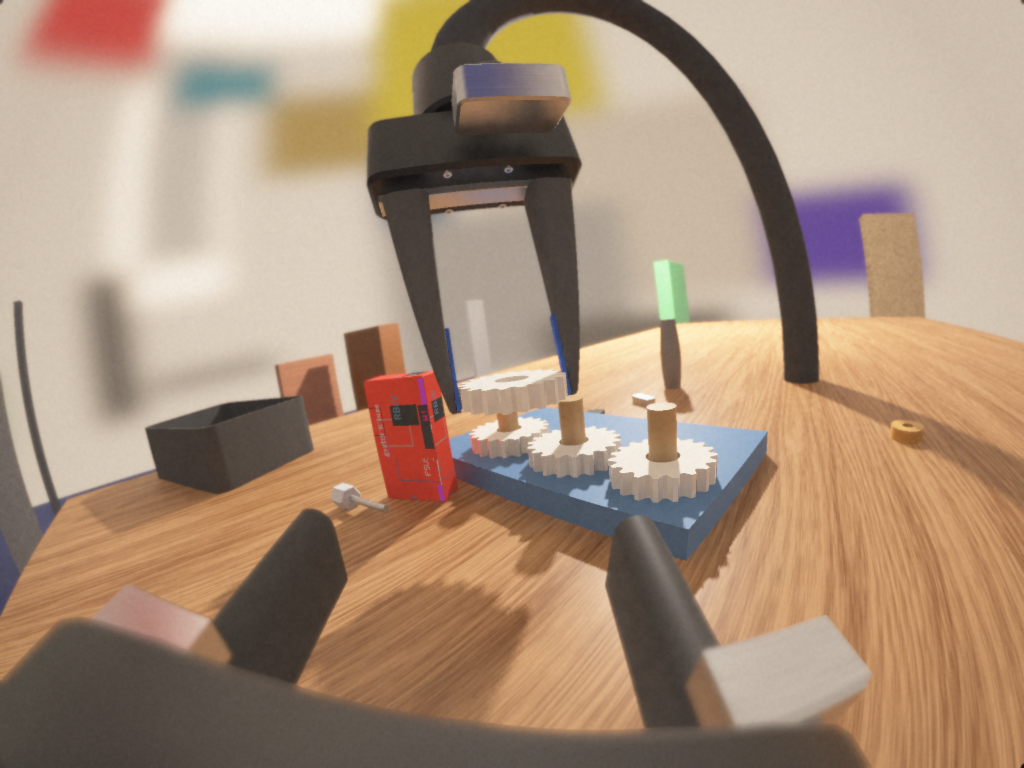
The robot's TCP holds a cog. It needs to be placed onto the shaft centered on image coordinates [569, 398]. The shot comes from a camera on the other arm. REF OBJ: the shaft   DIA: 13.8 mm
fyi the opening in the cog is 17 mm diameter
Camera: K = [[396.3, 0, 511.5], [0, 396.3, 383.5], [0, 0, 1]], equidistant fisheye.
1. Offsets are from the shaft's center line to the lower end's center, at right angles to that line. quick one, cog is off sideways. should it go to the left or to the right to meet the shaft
to the right
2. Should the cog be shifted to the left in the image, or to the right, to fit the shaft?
It should be shifted to the right.
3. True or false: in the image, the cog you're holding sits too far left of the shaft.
True
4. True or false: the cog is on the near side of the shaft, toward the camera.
True
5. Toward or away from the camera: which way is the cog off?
Toward the camera
